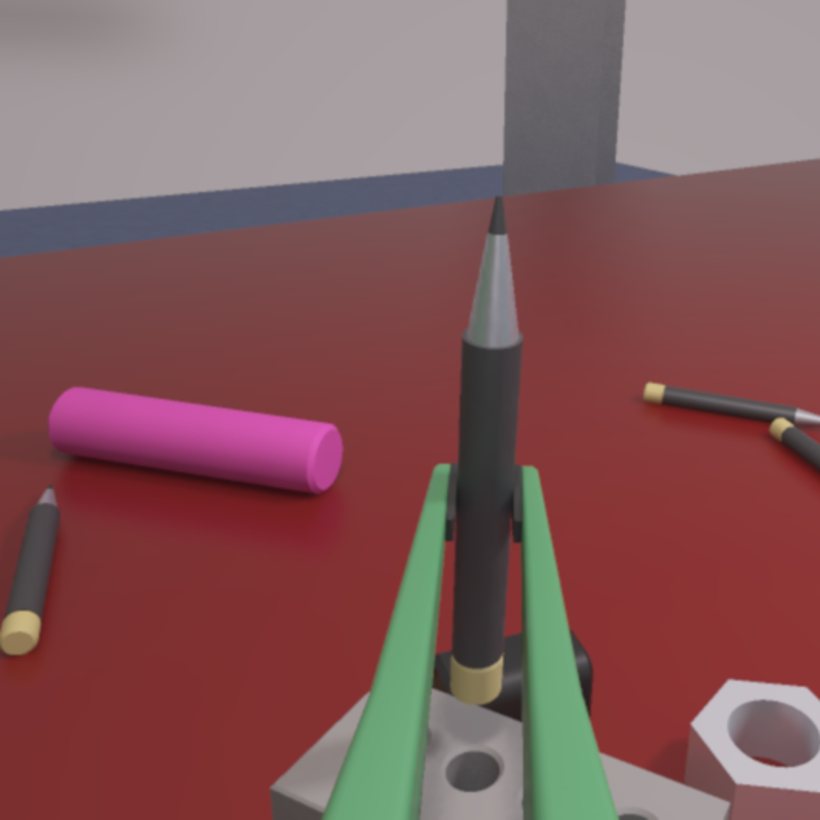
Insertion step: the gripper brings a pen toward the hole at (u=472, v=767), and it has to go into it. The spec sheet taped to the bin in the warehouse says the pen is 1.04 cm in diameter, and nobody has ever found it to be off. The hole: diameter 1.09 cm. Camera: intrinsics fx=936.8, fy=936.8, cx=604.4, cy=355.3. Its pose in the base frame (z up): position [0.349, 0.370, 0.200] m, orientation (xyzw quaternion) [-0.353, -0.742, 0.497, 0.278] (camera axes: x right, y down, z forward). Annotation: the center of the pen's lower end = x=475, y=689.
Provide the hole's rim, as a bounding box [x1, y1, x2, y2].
[445, 747, 499, 788]
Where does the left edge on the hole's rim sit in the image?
x=445, y=768
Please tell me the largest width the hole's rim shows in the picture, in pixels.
55 px
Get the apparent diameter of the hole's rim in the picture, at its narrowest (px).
41 px
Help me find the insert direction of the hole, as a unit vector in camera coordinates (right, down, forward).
[-0.06, 0.93, 0.35]
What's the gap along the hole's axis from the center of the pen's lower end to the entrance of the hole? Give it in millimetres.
12 mm
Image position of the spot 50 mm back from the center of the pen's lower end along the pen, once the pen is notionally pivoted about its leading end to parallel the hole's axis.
x=479, y=474
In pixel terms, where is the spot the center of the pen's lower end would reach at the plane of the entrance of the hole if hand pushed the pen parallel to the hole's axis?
x=475, y=733
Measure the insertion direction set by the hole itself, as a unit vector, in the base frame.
[0.00, 0.00, -1.00]
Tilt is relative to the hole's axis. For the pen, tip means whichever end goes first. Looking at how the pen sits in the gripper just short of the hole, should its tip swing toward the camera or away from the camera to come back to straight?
Its tip should swing 5° toward the camera.
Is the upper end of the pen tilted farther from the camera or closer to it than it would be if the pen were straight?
closer
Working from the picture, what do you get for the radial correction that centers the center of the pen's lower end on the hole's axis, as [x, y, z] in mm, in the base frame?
[7.1, 6.2, 0.0]
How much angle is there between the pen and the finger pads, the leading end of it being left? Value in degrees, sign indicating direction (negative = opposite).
0
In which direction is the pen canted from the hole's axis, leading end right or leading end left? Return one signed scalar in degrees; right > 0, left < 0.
-1
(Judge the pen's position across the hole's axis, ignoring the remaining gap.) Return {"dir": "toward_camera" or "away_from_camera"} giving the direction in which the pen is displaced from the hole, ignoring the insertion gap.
{"dir": "away_from_camera"}
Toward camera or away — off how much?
9 mm away from the camera.
